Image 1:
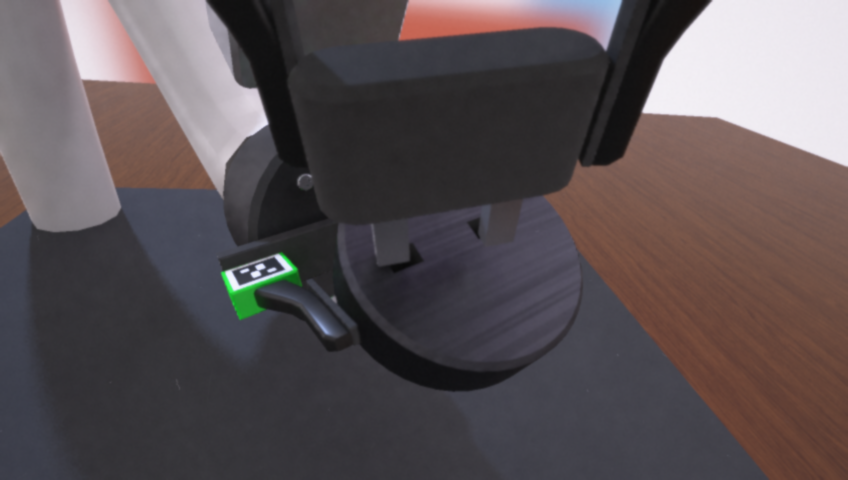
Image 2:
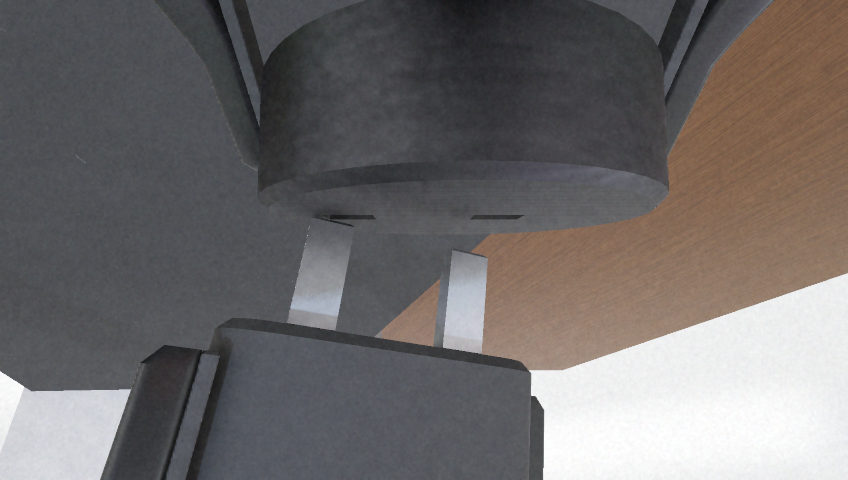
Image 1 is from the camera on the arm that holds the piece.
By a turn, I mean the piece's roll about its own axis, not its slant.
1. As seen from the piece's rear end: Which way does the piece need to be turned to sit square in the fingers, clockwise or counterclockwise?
Clockwise

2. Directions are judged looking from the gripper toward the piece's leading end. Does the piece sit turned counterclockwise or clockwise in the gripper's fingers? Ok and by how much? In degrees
Counterclockwise, 13.2 deg
